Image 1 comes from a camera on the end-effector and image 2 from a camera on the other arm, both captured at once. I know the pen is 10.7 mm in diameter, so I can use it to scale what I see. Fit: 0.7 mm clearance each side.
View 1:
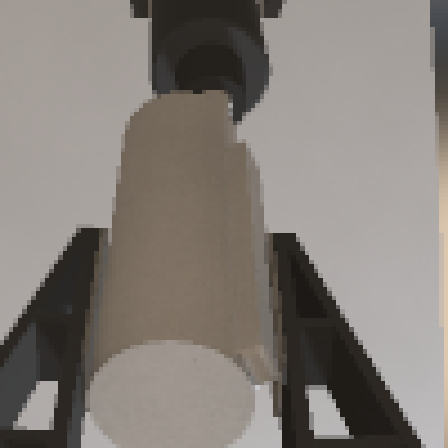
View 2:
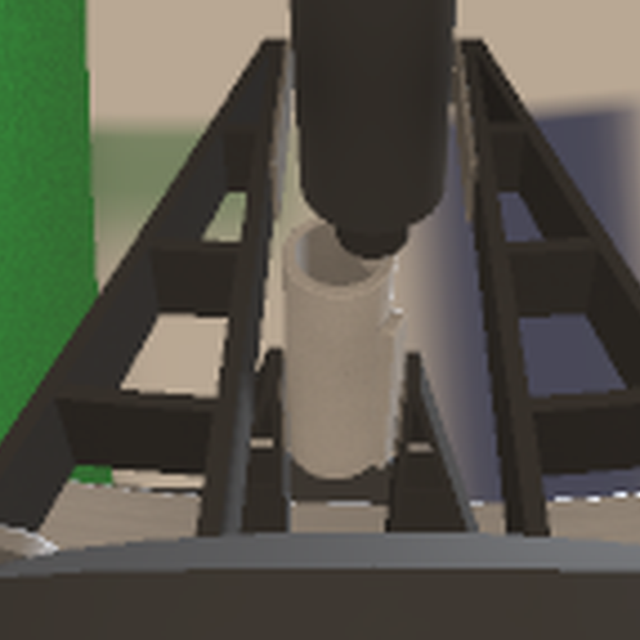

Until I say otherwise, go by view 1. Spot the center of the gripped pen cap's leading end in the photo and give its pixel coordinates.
[181, 142]

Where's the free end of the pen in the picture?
[215, 128]

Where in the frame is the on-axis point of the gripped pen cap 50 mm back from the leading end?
[172, 381]

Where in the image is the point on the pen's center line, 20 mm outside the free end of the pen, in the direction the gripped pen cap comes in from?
[222, 208]

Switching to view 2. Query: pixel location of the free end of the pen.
[373, 261]

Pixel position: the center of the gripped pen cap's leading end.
[339, 253]

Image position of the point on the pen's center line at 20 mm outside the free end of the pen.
[373, 340]

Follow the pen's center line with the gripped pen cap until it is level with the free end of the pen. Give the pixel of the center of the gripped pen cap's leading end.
[338, 251]

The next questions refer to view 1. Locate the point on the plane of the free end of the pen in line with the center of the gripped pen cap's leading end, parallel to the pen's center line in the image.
[181, 140]

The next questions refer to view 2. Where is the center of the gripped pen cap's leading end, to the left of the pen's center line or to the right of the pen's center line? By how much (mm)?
Left, 5 mm

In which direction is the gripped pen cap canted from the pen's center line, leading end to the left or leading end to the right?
Right

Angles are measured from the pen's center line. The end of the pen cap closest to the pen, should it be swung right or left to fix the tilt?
It should be swung left.

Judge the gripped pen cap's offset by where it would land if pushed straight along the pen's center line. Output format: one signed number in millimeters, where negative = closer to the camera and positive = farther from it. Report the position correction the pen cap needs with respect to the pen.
-2

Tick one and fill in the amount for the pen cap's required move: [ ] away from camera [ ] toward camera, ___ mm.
Toward camera, 2 mm

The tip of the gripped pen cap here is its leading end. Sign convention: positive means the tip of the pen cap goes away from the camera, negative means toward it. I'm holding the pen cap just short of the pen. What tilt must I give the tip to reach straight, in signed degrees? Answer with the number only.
-2

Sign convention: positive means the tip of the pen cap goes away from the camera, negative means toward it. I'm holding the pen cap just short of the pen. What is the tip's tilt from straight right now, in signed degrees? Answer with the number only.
2

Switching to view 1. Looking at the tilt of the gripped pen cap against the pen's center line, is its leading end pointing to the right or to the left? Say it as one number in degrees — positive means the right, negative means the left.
+2
